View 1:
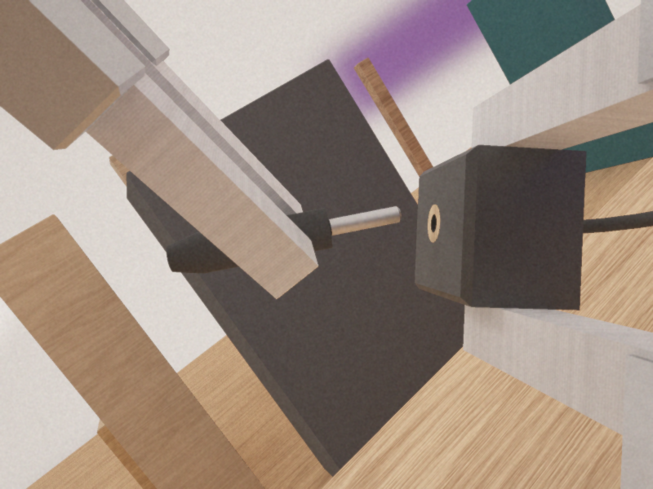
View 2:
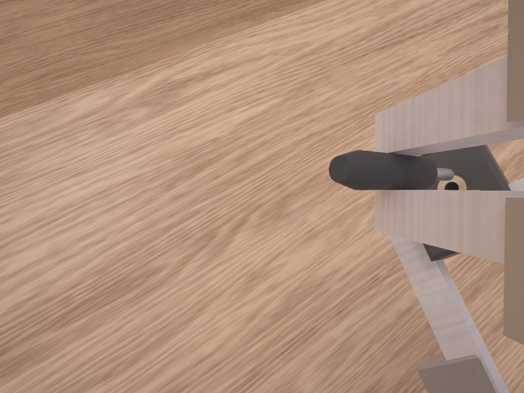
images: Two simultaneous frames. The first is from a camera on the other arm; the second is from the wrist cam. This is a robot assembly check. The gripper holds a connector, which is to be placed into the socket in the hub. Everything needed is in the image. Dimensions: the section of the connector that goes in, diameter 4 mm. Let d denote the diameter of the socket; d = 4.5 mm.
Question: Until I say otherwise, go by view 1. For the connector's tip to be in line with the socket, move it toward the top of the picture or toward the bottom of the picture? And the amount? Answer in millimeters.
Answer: 1.9 mm down
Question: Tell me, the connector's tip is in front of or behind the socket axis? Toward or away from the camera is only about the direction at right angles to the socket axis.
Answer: behind
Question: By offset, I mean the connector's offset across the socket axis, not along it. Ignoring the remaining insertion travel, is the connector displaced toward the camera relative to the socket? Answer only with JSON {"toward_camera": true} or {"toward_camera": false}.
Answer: {"toward_camera": false}
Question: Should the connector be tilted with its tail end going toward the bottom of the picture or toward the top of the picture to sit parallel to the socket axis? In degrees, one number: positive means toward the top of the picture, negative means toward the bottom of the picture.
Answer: +14
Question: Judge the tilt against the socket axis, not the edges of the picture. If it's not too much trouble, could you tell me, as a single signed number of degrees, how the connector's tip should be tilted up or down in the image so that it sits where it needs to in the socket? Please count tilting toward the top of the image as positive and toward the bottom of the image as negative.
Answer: -14°
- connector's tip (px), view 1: x=399, y=213
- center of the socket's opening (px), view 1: x=433, y=223
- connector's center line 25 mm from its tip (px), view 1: x=299, y=233
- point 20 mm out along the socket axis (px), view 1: x=351, y=219
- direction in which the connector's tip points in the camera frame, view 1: [0.98, -0.20, 0.08]
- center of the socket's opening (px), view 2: x=451, y=188
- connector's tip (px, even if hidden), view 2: x=448, y=174
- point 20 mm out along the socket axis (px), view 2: x=437, y=181
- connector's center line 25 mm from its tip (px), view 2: x=408, y=172
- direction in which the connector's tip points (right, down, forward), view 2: [0.77, -0.01, 0.63]
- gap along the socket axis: 7.7 mm
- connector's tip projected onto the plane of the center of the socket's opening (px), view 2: x=453, y=177
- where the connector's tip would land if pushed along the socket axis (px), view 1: x=430, y=215
